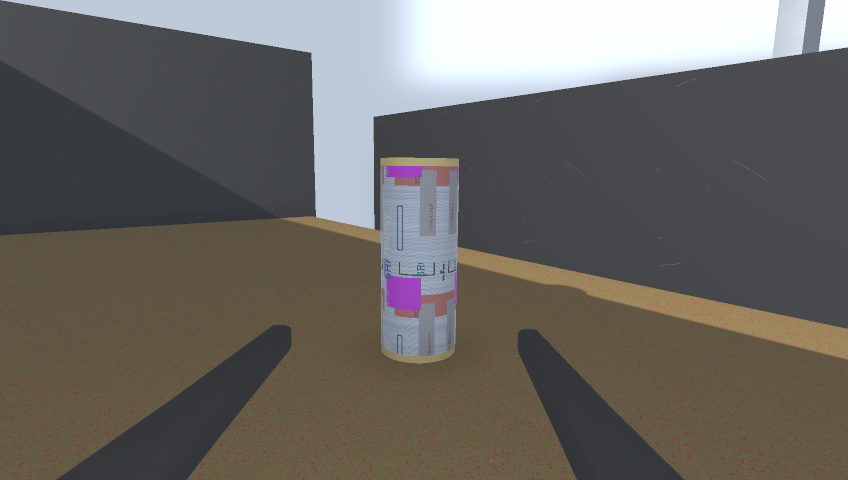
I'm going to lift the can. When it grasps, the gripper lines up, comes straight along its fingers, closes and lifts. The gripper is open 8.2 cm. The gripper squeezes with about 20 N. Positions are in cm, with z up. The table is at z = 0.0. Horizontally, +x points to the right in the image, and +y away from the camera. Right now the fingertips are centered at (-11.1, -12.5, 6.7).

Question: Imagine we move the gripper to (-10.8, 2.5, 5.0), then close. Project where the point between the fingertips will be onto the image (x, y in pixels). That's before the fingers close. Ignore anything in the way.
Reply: (418, 281)

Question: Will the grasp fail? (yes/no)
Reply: no
